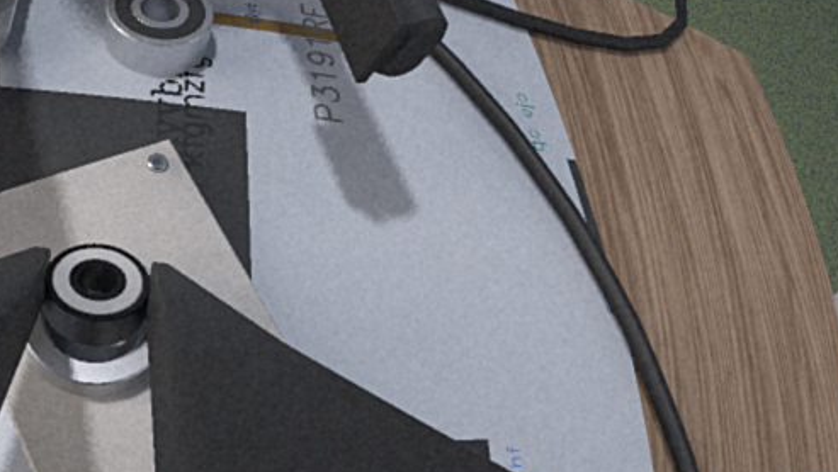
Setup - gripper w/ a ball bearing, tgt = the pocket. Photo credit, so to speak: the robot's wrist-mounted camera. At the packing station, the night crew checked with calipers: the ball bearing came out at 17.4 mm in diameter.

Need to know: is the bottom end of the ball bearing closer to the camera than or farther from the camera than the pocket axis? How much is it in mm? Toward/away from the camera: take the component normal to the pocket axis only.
0.0 mm
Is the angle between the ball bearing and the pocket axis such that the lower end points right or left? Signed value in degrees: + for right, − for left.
-1
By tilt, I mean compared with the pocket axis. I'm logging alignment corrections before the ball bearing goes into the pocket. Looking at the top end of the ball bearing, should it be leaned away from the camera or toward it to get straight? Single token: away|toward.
toward
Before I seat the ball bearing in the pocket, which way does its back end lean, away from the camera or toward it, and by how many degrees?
Away from the camera, by 17 degrees.
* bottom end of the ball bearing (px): [95, 305]
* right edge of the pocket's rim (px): [146, 316]
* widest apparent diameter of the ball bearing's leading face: 102 px
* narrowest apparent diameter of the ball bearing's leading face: 77 px
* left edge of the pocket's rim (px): [43, 308]
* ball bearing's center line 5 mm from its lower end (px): [97, 285]
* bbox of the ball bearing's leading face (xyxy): [43, 268, 146, 346]
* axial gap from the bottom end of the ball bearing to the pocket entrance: 2.8 mm
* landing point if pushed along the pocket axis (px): [94, 312]
